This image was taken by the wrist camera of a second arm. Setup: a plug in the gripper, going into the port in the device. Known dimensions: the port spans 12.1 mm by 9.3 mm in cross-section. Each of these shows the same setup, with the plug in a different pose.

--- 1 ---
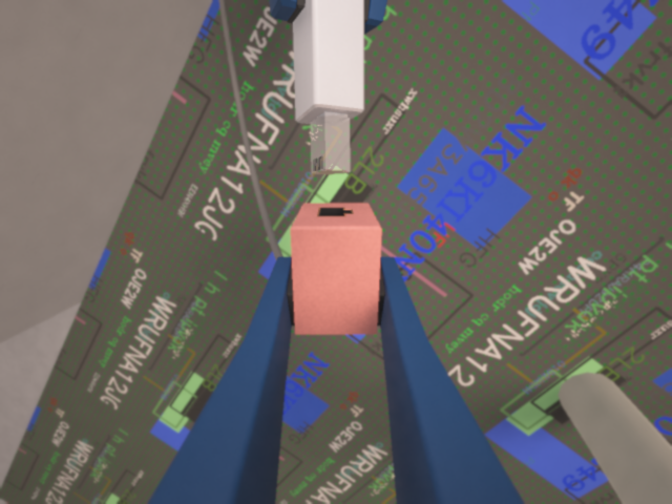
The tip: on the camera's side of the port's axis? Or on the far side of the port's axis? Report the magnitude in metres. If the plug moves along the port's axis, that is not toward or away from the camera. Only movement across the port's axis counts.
far side, 0.002 m
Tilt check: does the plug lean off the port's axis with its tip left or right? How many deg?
0°
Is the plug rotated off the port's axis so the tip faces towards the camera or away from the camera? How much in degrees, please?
towards, 11°
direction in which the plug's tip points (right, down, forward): [0.01, 0.99, 0.14]

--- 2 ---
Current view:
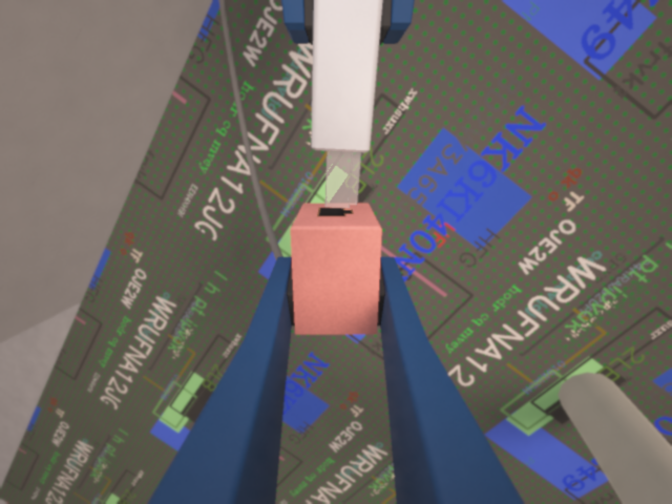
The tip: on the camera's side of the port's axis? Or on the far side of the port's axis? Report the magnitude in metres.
camera's side, 0.002 m
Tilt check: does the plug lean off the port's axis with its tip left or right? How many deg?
left, 3°
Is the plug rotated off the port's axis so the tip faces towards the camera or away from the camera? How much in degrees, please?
away, 5°
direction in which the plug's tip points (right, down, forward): [-0.05, 0.91, 0.41]

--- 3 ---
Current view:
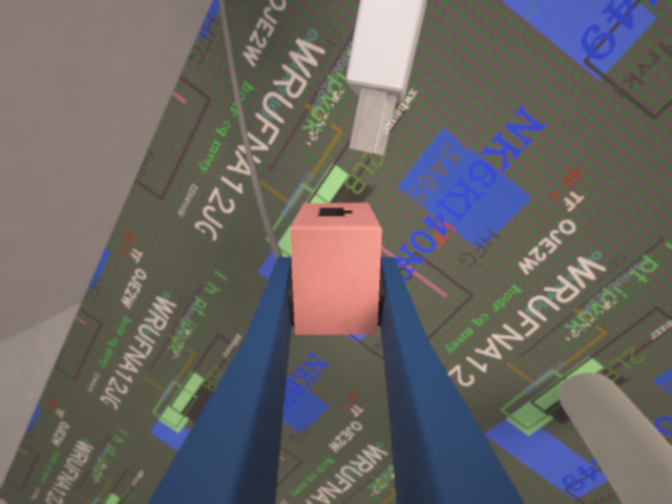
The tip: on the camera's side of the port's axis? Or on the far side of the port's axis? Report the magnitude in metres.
far side, 0.002 m
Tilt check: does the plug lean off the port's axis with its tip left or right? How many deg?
left, 11°
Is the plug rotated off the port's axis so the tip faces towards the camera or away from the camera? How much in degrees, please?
towards, 1°
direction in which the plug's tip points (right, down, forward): [-0.19, 0.93, 0.31]

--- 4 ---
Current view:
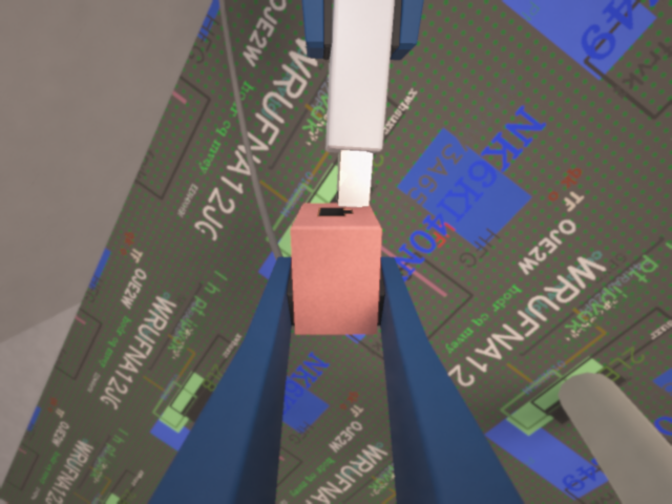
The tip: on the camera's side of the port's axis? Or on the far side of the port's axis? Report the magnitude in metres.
far side, 0.001 m
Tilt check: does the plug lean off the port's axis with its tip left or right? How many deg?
left, 3°
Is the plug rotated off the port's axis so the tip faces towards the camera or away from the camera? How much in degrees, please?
towards, 6°
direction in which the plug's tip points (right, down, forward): [-0.05, 0.97, 0.23]

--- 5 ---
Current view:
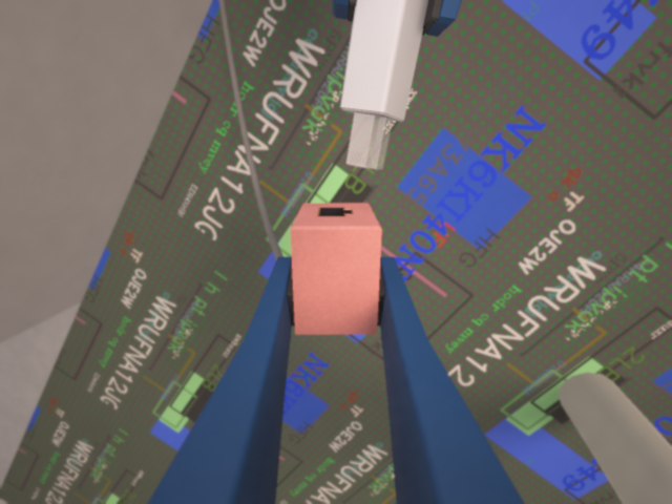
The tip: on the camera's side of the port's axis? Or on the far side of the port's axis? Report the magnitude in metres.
far side, 0.013 m
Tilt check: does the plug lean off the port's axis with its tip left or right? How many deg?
left, 9°
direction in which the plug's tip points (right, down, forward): [-0.16, 0.93, 0.33]

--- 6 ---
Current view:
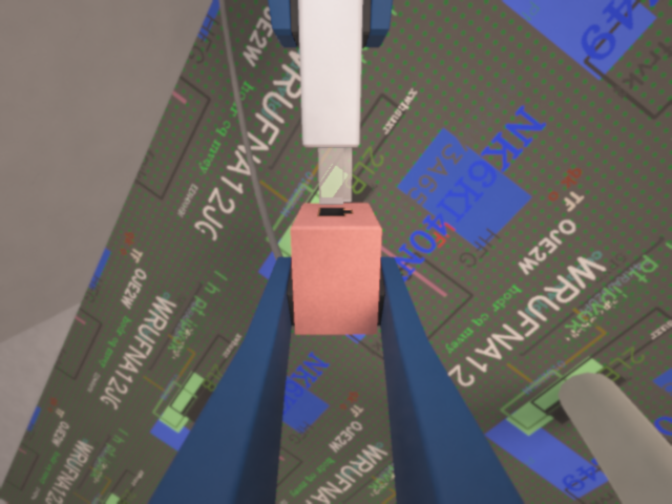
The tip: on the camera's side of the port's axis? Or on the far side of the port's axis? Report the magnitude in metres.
0.000 m
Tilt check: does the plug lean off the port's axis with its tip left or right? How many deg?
0°
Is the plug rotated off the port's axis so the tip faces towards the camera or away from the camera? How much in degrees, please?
0°
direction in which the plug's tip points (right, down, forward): [0.00, 0.94, 0.33]

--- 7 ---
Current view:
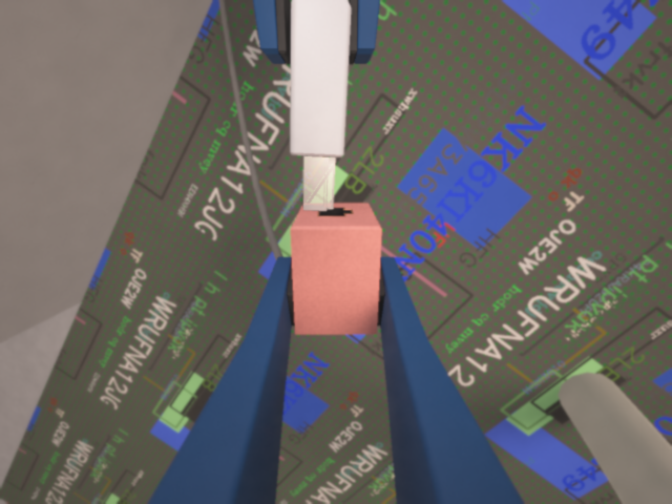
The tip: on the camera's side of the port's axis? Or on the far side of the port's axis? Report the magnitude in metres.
far side, 0.003 m
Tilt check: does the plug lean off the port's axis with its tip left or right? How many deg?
left, 3°
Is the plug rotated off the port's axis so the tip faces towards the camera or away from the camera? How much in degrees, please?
towards, 3°
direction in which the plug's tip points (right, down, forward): [-0.05, 0.96, 0.29]

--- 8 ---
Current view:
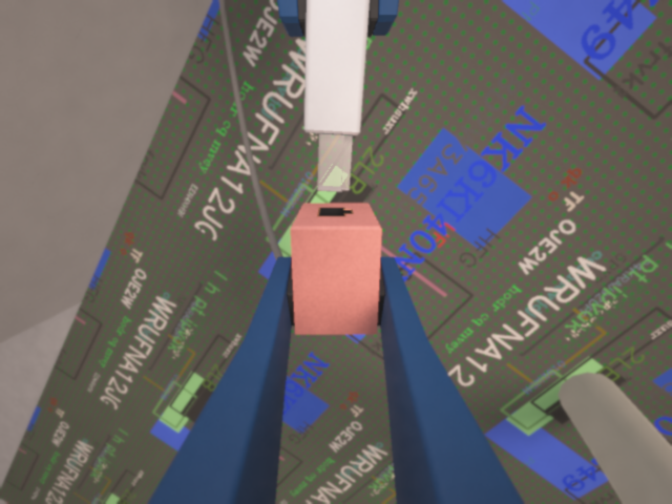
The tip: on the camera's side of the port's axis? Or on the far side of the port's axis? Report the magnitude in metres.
far side, 0.002 m
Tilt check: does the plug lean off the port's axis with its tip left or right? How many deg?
left, 3°
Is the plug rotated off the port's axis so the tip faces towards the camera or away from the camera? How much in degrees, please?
0°
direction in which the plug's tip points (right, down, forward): [-0.05, 0.94, 0.33]
